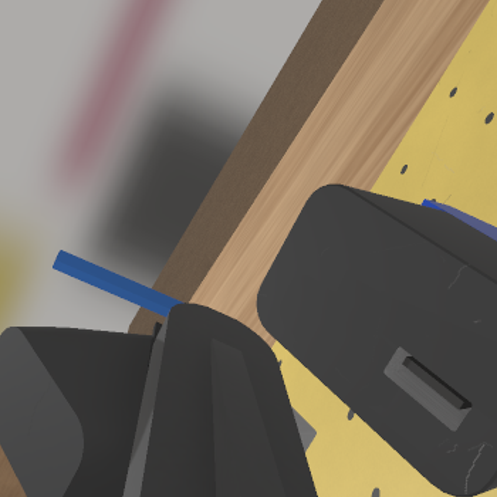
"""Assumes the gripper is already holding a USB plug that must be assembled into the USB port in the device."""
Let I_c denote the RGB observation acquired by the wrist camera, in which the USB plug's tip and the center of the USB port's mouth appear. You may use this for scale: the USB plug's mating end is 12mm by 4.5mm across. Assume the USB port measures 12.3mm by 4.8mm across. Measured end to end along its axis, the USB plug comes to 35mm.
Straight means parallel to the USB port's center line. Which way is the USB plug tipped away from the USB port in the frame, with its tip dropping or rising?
dropping

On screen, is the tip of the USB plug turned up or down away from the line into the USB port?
down

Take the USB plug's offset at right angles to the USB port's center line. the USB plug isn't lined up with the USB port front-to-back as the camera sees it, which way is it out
back, away from the camera

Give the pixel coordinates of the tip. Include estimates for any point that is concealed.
[272, 411]

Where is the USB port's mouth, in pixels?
[425, 387]

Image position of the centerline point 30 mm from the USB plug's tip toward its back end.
[71, 412]

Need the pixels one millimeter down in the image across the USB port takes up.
7.6

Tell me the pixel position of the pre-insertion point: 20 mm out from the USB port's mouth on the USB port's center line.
[350, 396]

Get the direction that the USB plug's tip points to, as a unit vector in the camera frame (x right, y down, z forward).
[0.73, 0.23, 0.65]

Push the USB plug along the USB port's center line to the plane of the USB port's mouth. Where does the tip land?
[396, 395]

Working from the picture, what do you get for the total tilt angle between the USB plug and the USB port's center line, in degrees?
4 degrees
